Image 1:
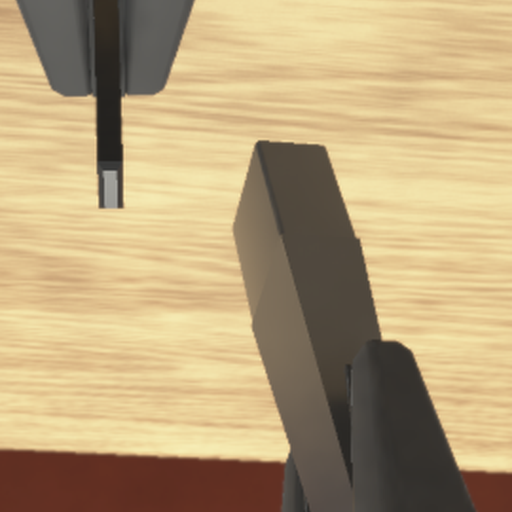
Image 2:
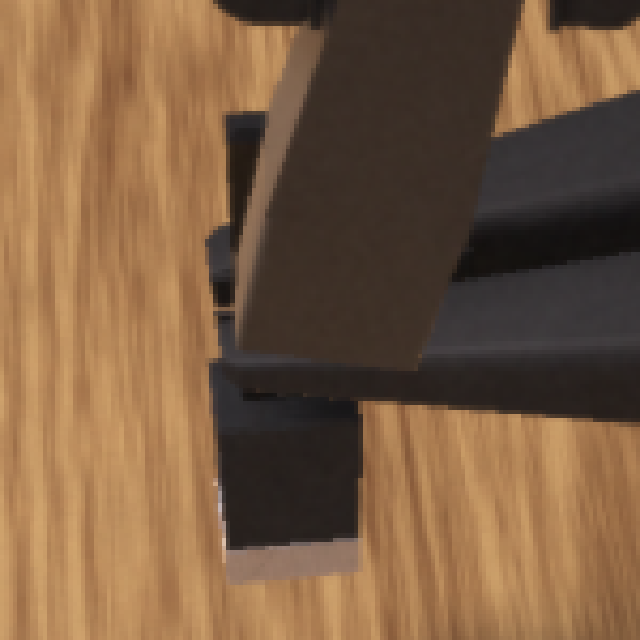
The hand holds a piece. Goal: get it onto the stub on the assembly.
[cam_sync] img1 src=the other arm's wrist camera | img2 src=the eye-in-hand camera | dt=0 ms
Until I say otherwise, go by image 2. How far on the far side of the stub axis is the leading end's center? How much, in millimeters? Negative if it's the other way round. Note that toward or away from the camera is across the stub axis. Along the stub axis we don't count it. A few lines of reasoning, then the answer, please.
Image 2: leading end at [327, 314], stub at [277, 118]
Image 1: leading end at [277, 188], stub at [110, 190]
Let g be the gap along the axis, d the offset away from image 2's camera, and s the offset to the right in image 2
s ≈ 4.3 mm
In image 2 it looks -17.0 mm out along the axis: 0.65 g + 0.76 d - 0.01 s = -17.0
In image 1 it looks 24.1 mm across the axis (right is positive): -0.99 d + 0.11 s = 24.1
Solving: g = 1.8 mm, d = -23.9 mm
Final answer: -23.9
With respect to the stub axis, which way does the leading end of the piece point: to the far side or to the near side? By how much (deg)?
Far side, 2°
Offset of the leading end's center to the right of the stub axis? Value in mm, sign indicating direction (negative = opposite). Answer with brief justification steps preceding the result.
Leading end at [327, 314], stub at [277, 118]
Gap along the axis ≈ 1.6 mm
Pushed straight on, it lands at [327, 324]
Its miss has a component of 46.7 px right
Scale that way ≈ 10.85 px/mm
Offset = 46.7 / 10.85 = 4.3 mm
Final answer: +4.3
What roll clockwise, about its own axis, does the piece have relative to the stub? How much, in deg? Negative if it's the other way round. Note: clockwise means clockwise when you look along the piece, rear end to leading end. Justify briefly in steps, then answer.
Across its leading end, its midline runs from [234, 302] to [417, 326]
Matched to the stub, that would run from [235, 313] to [416, 316]
So it's rolled about 8° clockwise
Final answer: +8
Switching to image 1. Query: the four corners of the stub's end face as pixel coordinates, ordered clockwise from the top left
[103, 170], [116, 170], [117, 208], [104, 208]
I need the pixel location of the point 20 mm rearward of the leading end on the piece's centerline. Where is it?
[303, 285]
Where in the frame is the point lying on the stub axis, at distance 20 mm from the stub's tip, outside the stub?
[113, 302]
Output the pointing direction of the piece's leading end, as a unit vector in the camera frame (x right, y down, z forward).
[-0.11, -0.77, 0.62]
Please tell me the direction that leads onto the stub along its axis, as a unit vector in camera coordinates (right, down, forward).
[-0.05, -0.87, 0.50]
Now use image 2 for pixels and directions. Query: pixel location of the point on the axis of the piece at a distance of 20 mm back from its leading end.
[367, 178]
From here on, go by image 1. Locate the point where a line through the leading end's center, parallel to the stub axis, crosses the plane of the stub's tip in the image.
[276, 180]
